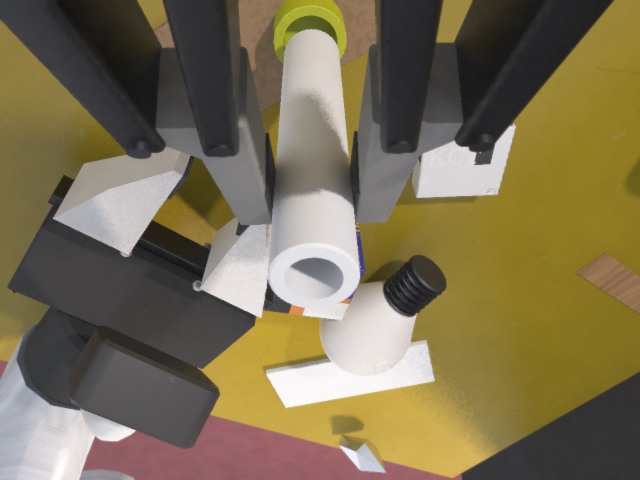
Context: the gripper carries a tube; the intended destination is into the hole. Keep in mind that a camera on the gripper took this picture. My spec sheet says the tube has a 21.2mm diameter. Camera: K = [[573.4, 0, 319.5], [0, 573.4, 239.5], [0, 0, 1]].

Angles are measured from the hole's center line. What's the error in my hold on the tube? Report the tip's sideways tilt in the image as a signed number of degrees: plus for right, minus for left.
2°

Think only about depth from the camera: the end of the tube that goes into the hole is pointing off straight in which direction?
Away from the camera

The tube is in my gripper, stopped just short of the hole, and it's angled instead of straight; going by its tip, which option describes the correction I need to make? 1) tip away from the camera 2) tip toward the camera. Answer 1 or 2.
2

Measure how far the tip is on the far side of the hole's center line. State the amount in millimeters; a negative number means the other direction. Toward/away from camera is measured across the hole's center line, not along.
0.9

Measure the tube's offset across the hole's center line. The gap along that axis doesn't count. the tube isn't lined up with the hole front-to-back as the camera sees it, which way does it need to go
forward, toward the camera
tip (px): [311, 56]
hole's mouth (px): [310, 42]
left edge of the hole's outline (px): [283, 44]
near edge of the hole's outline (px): [308, 15]
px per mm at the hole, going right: 2.5
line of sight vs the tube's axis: 24 deg
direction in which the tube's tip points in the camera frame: [-0.01, -0.66, 0.75]
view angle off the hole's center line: 25 deg
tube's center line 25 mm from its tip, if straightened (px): [314, 89]
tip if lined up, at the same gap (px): [311, 54]
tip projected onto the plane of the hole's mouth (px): [310, 44]
